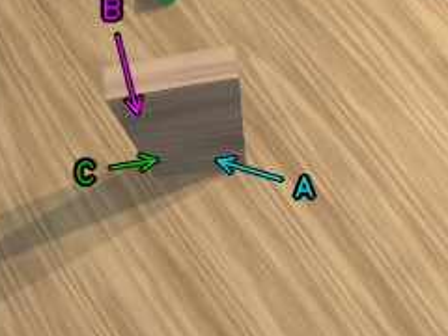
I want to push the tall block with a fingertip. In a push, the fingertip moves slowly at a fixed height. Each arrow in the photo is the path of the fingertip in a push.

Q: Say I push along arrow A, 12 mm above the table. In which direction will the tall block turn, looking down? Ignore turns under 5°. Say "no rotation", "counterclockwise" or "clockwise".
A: counterclockwise
